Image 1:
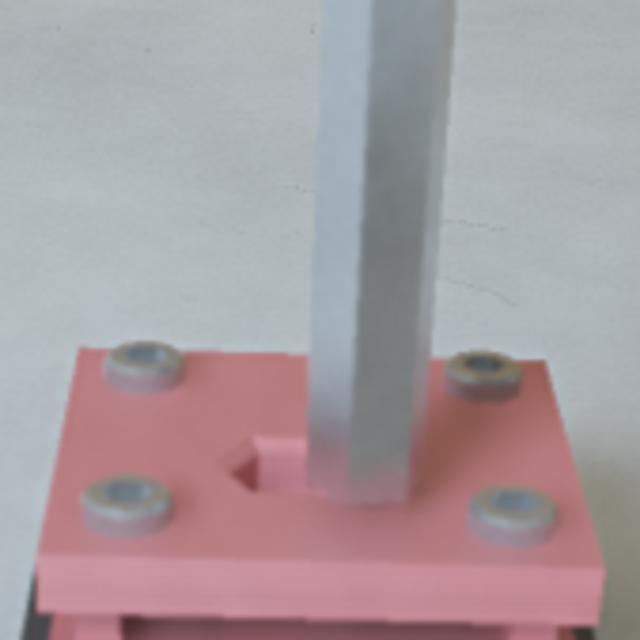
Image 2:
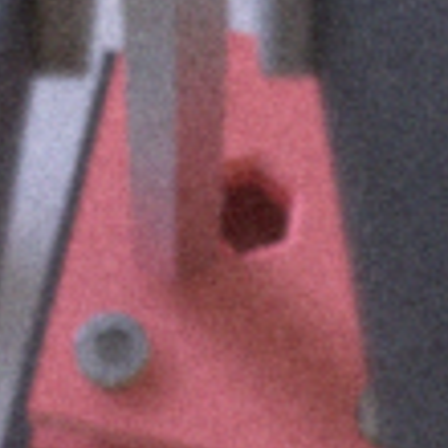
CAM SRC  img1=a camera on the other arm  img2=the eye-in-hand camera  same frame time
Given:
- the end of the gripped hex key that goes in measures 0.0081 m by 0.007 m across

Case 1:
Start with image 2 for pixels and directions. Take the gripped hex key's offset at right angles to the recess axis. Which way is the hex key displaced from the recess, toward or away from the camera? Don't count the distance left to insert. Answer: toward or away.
toward

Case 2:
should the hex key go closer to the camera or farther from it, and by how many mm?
farther from the camera, 4.7 mm

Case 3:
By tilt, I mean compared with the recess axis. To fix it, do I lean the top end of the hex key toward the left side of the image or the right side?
Right side

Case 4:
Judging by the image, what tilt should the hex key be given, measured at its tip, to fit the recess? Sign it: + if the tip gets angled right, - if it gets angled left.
-2.5°

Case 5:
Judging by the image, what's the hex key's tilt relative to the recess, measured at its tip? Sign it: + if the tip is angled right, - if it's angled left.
2.5°

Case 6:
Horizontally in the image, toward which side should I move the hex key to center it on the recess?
The right.

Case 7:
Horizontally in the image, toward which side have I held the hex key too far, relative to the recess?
The left.

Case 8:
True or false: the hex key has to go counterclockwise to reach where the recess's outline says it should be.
False.

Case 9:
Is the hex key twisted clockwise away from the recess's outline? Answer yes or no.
No
